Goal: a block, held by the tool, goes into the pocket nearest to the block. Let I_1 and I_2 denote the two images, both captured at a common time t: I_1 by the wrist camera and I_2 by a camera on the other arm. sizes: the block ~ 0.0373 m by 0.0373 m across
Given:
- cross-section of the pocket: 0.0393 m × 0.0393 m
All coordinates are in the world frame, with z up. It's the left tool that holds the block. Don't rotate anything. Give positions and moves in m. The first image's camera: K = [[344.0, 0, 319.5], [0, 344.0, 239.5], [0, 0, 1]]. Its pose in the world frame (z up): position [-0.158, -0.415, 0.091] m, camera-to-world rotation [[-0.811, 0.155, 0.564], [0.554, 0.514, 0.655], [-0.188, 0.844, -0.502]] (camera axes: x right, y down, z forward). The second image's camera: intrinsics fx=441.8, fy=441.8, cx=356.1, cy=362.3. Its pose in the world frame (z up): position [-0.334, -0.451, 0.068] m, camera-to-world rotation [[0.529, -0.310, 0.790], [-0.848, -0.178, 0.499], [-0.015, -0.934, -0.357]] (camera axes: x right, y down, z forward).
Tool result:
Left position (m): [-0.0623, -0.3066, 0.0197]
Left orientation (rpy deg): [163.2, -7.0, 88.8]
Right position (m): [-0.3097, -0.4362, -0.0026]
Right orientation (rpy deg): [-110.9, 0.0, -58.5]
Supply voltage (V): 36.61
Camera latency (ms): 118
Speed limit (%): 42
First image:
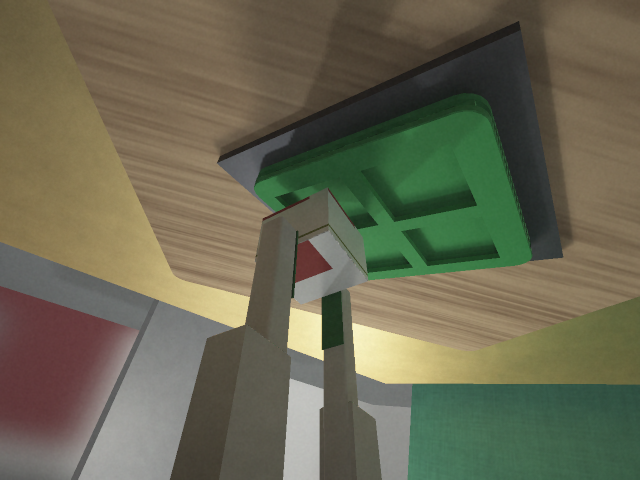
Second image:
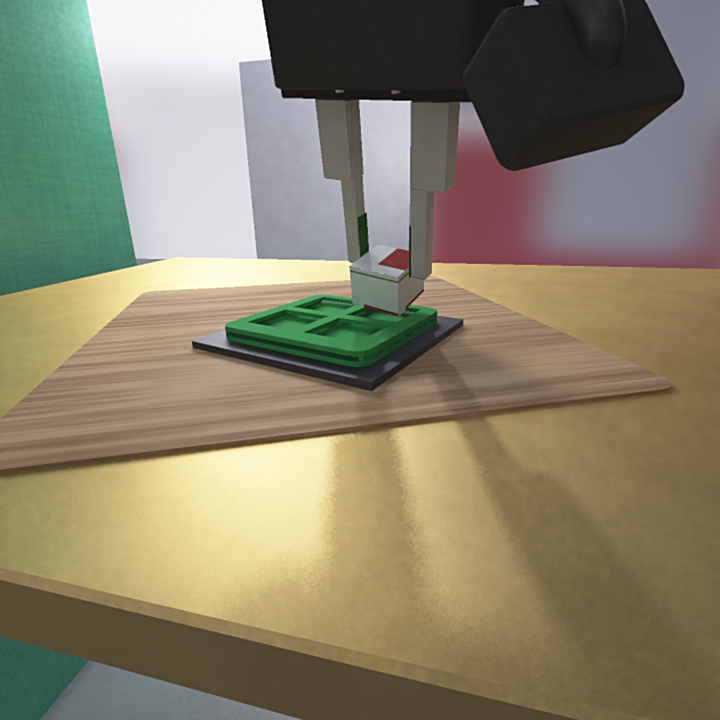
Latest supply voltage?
36.61 V
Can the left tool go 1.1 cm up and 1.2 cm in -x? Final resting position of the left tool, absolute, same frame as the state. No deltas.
[-0.0743, -0.3066, 0.0307]
